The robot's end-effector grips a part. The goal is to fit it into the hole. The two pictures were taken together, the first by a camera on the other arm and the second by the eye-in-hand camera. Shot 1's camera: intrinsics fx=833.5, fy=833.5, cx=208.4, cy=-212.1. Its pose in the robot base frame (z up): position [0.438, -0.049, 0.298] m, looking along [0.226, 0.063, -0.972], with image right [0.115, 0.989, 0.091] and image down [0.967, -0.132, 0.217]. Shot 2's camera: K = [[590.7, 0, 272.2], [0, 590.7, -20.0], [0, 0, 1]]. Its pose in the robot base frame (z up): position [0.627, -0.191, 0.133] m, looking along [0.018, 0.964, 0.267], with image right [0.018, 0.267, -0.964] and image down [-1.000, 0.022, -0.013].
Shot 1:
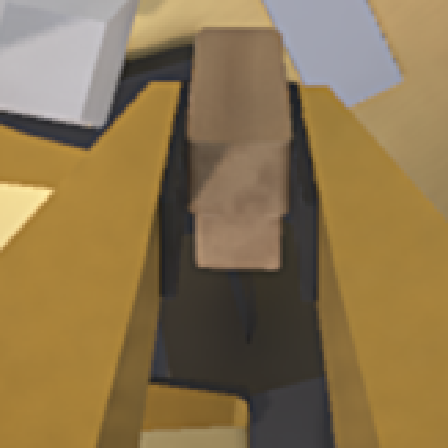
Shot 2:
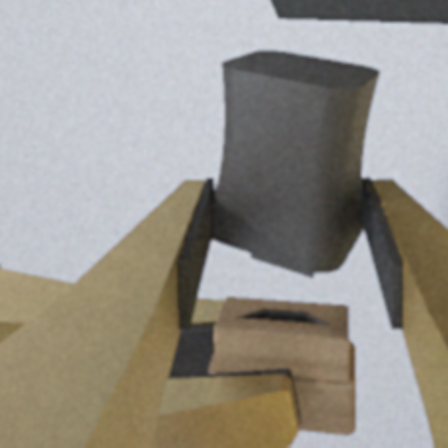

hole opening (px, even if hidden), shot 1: x=238, y=198
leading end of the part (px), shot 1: x=240, y=259
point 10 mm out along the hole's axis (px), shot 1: x=238, y=246
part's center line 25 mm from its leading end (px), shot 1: x=244, y=359
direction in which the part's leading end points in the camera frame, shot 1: [-0.04, -0.95, -0.32]
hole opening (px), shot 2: x=283, y=315
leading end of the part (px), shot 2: x=282, y=266
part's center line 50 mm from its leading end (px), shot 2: x=302, y=72
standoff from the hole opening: 12.9 mm
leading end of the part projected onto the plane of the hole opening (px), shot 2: x=283, y=314
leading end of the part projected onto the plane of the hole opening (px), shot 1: x=241, y=198
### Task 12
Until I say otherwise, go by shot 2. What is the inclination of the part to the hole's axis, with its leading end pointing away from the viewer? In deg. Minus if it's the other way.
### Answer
-1
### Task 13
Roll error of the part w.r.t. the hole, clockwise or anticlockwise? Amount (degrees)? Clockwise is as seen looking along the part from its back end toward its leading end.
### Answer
clockwise, 15°
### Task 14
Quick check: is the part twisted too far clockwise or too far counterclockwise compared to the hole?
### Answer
clockwise
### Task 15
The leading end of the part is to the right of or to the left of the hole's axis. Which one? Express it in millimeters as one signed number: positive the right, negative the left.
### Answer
0.1
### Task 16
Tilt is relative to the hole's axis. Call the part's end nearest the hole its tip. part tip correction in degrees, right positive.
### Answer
7
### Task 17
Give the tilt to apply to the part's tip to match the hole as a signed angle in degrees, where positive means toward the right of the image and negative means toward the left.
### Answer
+7°
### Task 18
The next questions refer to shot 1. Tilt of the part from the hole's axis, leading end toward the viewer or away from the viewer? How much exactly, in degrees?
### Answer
toward, 6°
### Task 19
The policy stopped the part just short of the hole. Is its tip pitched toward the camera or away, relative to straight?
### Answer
Its tip is pitched toward the camera.
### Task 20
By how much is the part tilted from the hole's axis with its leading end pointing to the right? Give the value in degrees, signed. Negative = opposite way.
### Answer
-2
